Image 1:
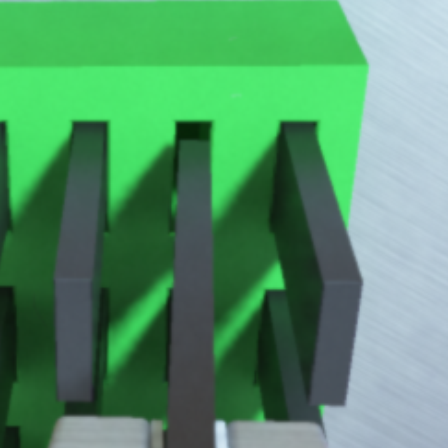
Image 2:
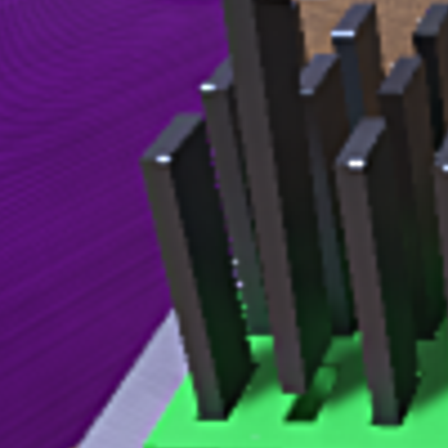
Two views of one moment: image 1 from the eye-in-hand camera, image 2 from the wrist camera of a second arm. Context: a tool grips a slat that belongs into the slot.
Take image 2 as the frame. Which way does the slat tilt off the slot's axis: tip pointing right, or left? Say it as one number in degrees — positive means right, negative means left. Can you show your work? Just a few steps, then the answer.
Tip at (307, 367)
50 mm back along its center line: (272, 106)
If it were straight, that would be at (260, 105)
The difference has a component of 11.1 px right
At about 6.44 px/mm, that's 11.1 / 6.44 = 1.7 mm
Its tail end leans asin(1.7 / 50) = 2° that way, so its tip points left
So: -2
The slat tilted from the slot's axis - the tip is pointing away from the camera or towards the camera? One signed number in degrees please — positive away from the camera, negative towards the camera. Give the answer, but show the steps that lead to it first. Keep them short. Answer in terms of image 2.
Tip at (307, 367)
50 mm back along its center line: (272, 106)
If it were straight, that would be at (260, 105)
The difference has a component of 1.9 px towards the camera
At about 2.42 px/mm, that's 1.9 / 2.42 = 0.8 mm
Its tail end leans asin(0.8 / 50) = 1° that way, so its tip points away from the camera
So: 1
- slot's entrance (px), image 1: (190, 179)
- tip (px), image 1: (192, 194)
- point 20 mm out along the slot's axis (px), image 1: (195, 236)
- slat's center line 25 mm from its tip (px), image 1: (190, 270)
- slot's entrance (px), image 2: (312, 393)
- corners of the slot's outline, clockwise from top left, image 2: (311, 365), (340, 366), (313, 423), (282, 422)
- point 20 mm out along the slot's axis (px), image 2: (295, 298)
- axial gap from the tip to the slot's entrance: 5.6 mm
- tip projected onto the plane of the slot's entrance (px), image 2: (312, 393)
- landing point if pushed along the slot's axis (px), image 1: (191, 180)
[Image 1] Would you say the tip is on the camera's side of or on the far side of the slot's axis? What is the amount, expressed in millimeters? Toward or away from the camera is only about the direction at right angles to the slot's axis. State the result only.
0.1 mm to the far side
